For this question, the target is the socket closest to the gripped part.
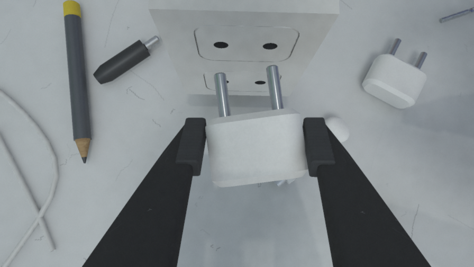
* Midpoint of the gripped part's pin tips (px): (245, 70)
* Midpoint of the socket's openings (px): (245, 45)
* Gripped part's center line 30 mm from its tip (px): (256, 152)
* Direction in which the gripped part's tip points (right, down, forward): [-0.13, -0.99, 0.06]
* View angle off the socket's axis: 65°

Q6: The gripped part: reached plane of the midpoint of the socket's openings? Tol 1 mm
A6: No
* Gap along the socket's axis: 0.0124 m
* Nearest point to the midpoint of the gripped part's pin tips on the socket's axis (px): (245, 76)
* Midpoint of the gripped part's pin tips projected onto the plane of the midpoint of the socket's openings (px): (246, 37)
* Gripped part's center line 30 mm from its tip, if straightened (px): (244, 152)

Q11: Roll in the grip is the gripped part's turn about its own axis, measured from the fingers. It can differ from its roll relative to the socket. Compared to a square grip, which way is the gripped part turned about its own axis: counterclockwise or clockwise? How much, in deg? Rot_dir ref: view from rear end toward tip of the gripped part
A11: 0°

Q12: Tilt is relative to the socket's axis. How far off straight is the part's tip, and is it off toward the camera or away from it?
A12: 7°, toward the camera

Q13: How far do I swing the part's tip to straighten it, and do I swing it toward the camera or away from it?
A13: 7°, away from the camera

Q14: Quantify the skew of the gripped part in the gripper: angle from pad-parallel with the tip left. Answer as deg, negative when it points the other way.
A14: 8

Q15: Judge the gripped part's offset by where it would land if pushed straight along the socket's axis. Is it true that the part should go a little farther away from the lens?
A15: Yes

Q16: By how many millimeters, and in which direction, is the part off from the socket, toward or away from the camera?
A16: 6.4 mm toward the camera

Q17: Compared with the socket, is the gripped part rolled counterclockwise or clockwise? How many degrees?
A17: Counterclockwise, 4°
